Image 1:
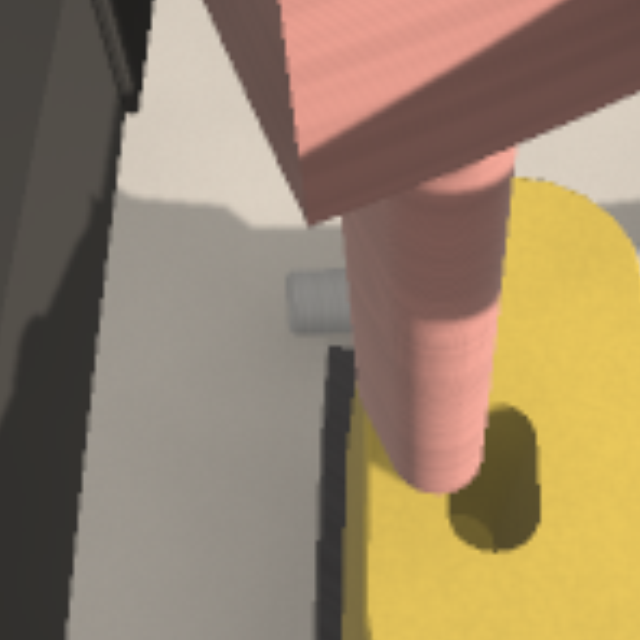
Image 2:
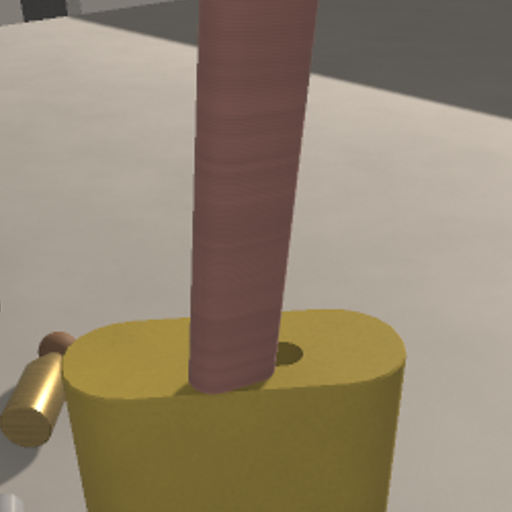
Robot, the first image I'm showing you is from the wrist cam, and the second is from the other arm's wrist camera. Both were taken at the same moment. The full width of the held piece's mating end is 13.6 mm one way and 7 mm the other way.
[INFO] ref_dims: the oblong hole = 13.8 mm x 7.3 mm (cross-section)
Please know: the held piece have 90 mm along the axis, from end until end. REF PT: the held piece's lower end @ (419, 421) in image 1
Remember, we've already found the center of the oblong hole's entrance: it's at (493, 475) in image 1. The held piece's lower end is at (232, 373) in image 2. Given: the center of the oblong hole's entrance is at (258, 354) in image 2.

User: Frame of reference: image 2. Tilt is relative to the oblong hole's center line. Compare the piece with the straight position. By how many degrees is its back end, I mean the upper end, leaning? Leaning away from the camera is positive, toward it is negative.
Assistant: -4.2°
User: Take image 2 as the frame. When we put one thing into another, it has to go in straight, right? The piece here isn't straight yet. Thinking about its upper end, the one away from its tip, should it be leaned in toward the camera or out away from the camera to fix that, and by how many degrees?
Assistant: Out away from the camera, 4.2 degrees.
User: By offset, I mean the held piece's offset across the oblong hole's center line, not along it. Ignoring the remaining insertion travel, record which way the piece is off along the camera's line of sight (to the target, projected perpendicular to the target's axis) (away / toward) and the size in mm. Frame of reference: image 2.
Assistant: Toward, 6 mm
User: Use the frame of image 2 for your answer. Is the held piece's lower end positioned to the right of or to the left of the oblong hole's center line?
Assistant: Left
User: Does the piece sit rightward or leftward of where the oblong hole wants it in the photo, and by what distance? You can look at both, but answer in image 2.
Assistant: Leftward, 4 mm
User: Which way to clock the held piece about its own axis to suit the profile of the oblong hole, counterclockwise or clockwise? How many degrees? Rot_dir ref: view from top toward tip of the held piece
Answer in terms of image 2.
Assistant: 25.0° clockwise
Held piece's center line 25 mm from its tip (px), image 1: (419, 306)
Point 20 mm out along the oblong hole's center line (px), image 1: (527, 375)
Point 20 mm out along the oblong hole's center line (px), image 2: (257, 229)
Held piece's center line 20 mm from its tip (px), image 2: (241, 249)
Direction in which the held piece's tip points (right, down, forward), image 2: [-0.07, 0.74, 0.67]
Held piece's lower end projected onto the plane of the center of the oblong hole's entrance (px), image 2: (232, 377)
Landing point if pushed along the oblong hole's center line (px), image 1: (418, 424)
